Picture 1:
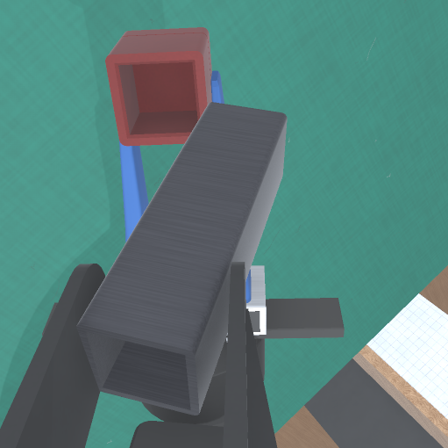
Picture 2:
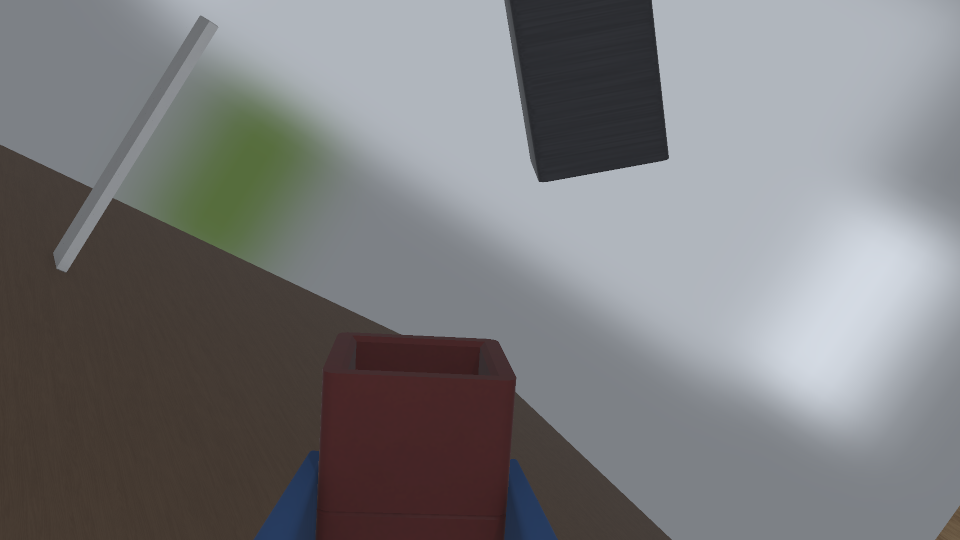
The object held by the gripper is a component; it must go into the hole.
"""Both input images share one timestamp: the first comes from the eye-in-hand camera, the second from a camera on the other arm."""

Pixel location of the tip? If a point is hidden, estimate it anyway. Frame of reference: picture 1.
[246, 141]
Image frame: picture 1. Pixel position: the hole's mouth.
[159, 100]
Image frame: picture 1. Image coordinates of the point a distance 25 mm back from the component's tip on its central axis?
[217, 204]
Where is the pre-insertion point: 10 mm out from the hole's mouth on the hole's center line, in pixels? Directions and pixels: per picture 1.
[155, 112]
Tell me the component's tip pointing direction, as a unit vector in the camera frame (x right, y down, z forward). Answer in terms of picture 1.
[0.26, -0.67, 0.70]
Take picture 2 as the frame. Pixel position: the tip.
[595, 159]
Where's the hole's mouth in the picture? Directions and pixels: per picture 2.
[419, 353]
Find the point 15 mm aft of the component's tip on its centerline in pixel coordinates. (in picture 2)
[582, 65]
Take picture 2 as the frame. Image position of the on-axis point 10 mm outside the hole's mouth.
[423, 293]
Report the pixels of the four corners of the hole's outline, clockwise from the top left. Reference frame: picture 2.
[356, 336], [480, 342], [492, 374], [347, 367]
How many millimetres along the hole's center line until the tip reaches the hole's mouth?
33.5 mm
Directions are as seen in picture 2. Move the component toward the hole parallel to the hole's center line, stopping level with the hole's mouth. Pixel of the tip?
[578, 361]
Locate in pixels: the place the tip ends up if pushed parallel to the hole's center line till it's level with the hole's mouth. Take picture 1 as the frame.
[246, 96]
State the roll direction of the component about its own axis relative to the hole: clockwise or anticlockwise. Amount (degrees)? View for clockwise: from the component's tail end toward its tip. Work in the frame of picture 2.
5 deg clockwise
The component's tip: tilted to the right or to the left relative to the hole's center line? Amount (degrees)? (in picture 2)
14 deg right
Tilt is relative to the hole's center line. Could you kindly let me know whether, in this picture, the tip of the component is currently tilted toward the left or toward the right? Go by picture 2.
The tip is tilted toward the right.
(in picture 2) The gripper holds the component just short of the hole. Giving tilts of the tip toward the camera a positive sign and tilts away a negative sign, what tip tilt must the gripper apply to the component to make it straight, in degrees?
+12°
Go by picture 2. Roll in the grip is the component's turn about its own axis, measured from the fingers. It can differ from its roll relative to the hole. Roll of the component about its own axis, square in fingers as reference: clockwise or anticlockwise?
Clockwise
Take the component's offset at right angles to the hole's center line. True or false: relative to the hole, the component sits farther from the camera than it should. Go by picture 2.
True
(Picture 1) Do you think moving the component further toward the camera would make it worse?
Yes
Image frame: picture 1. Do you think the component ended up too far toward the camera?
Yes
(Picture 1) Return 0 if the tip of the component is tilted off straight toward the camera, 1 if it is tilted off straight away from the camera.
0
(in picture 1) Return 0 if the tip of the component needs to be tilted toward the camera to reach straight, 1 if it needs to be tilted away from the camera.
1
